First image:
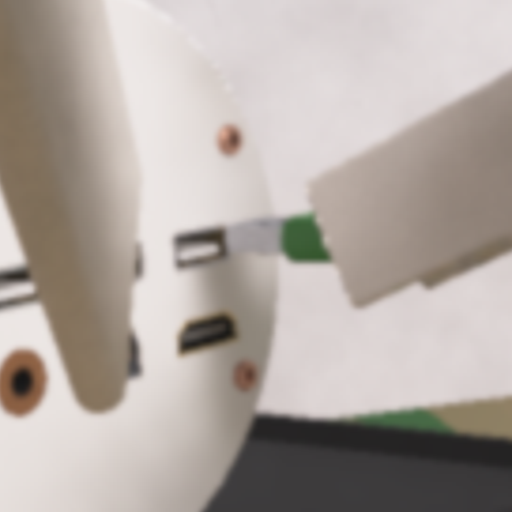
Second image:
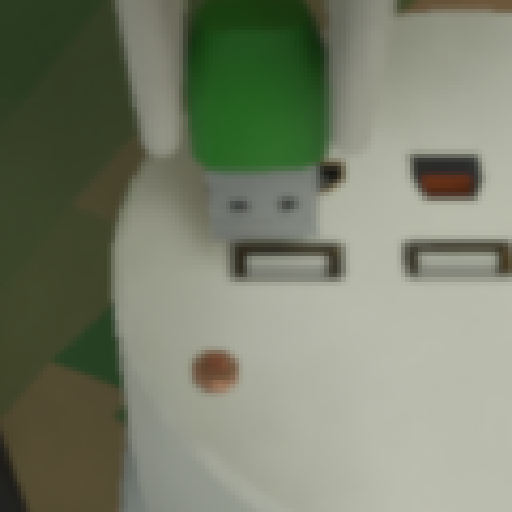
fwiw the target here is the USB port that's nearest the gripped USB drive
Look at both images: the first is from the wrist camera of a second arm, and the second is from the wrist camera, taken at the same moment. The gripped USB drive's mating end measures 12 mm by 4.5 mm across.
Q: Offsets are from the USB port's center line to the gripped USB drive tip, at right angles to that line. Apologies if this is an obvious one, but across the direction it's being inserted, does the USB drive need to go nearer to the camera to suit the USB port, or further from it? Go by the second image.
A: further
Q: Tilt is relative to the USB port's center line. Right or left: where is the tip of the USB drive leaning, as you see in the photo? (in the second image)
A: right
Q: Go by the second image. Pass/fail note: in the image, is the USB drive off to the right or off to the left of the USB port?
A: Off to the left
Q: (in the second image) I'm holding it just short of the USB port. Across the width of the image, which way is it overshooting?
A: To the left.
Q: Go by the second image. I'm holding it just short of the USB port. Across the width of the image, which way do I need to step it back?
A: To the right.
